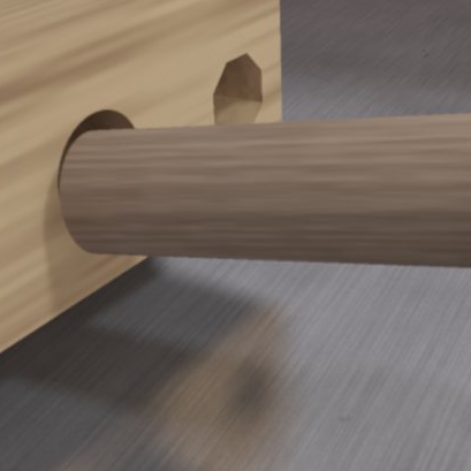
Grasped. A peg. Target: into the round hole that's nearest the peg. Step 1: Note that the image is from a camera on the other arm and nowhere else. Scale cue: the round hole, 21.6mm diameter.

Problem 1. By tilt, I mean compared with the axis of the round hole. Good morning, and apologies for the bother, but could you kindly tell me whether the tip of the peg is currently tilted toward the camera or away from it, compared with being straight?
Toward

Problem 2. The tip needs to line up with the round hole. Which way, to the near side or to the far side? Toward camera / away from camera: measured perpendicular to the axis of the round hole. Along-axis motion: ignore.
far side

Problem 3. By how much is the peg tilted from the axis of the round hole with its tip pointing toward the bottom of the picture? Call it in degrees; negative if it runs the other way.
12.7

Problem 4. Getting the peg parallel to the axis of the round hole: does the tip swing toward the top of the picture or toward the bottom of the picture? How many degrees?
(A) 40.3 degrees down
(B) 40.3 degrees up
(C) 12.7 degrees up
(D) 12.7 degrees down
C

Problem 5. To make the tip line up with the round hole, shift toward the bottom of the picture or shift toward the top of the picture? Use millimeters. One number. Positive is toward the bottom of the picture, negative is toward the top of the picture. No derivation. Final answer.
-3.8

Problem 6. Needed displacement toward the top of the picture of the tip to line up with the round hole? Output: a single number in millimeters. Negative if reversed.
3.8
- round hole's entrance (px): [101, 171]
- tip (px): [97, 192]
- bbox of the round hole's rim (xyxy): [57, 109, 141, 230]
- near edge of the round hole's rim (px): [60, 159]
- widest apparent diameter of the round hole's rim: 123 px
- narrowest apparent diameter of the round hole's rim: 81 px
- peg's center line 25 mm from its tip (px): [226, 192]
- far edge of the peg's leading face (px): [130, 202]
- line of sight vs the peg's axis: 54.5 degrees
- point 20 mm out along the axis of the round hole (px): [191, 194]
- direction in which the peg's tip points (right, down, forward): [-0.86, -0.05, 0.51]
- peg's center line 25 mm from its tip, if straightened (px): [214, 225]
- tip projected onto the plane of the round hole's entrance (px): [86, 189]
